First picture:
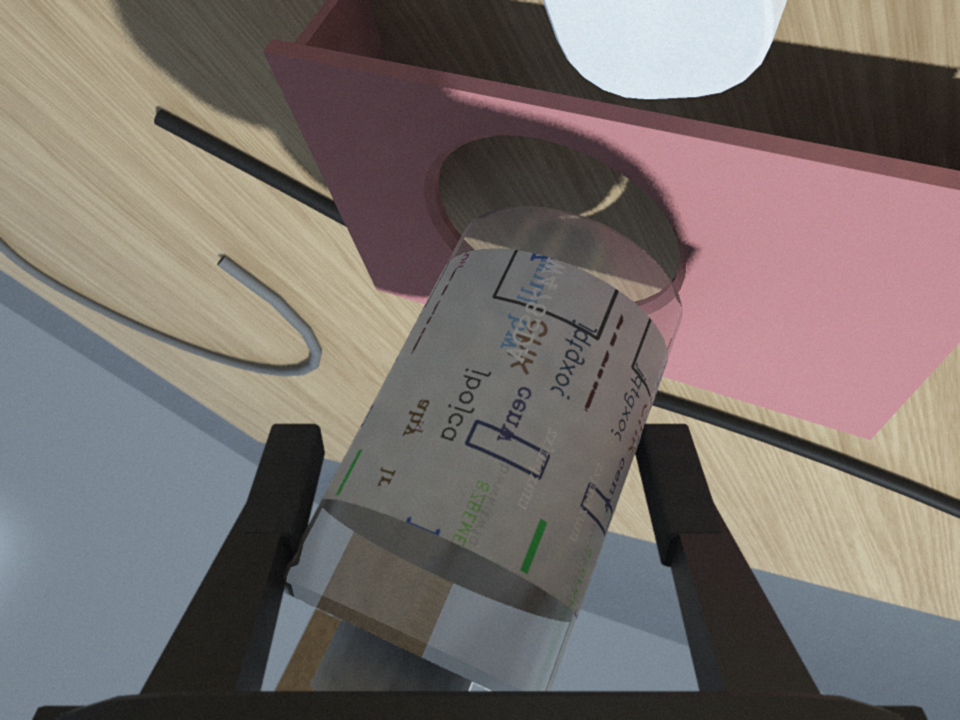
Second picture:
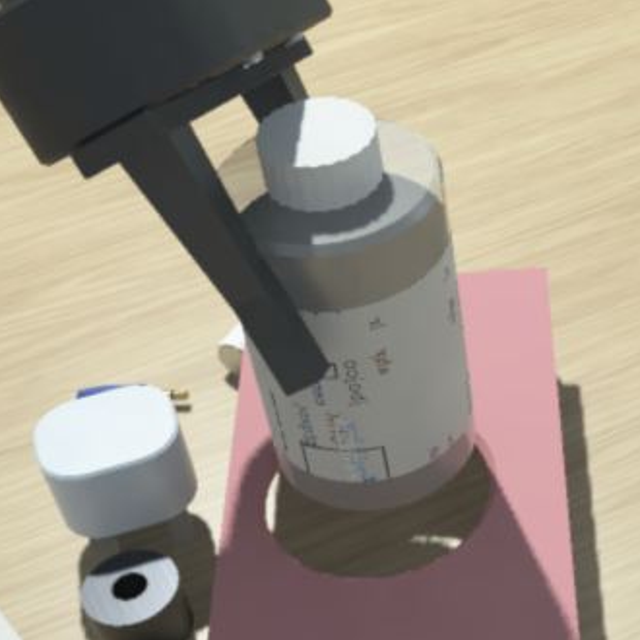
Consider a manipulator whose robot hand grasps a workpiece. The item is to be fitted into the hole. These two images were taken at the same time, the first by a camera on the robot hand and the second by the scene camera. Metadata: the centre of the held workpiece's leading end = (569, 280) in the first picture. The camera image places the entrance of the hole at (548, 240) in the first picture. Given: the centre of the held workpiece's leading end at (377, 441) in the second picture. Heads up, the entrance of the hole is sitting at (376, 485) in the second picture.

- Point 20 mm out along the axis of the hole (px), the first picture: (517, 307)
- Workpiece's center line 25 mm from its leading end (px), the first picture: (529, 370)
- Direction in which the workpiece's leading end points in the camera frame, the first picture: [0.40, -0.83, 0.39]
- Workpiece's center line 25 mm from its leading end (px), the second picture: (364, 374)
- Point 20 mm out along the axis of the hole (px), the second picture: (366, 434)
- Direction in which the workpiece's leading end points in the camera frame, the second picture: [0.04, 0.67, 0.74]
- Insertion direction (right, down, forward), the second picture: [0.04, 0.67, 0.74]
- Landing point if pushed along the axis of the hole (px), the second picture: (382, 462)
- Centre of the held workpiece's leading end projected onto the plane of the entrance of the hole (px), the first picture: (581, 252)

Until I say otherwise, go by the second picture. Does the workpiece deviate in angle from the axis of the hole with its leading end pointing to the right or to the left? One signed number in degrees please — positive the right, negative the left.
0

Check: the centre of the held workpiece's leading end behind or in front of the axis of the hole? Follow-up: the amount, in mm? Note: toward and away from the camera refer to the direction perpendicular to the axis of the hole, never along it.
8.0 mm behind
